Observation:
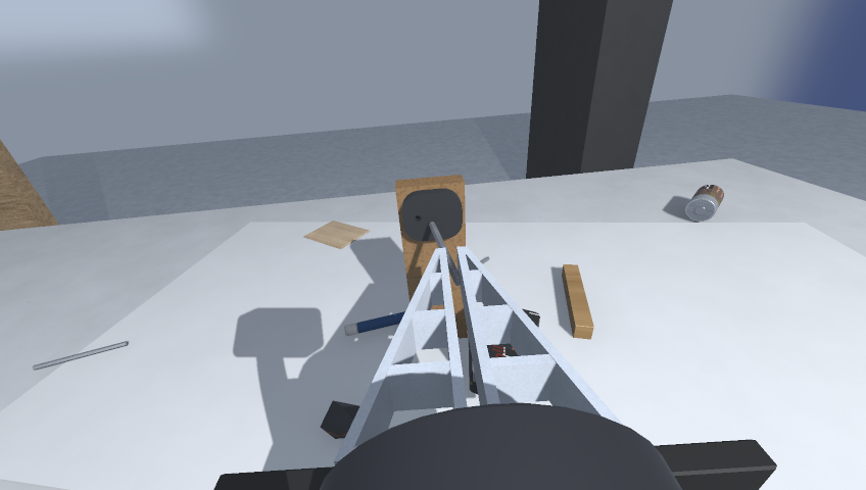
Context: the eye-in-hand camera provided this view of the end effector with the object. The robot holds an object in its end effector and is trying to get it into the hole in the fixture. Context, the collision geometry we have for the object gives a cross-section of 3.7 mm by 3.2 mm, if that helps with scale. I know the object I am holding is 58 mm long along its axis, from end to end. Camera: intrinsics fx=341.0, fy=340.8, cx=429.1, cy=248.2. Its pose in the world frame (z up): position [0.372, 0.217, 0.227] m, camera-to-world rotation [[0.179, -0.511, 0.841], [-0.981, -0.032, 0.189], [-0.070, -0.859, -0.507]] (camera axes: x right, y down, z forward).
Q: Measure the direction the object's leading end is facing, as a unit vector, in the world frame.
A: [0.93, 0.36, -0.01]
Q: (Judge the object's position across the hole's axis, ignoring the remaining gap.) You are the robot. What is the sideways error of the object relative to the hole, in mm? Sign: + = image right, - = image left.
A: +7.4 mm
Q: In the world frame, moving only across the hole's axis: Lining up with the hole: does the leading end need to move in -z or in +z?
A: +z
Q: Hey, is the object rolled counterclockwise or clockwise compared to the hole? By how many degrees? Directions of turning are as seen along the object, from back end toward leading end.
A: Can't tell exactly from this view: probably between 20.0 degrees clockwise and 20.0 degrees counterclockwise. A closer look or another angle would help.
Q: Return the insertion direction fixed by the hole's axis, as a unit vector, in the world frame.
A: [0.97, 0.23, 0.00]
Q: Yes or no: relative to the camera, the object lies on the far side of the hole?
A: Yes
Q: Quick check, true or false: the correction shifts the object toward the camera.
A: True
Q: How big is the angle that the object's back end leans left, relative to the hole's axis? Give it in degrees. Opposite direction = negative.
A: -7.5
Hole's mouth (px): (418, 218)
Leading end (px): (431, 224)
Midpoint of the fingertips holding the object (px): (451, 259)
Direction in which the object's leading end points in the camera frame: [-0.18, -0.48, 0.86]
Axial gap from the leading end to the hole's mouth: 0.0021 m
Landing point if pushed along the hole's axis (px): (431, 222)
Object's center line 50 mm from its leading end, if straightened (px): (439, 275)
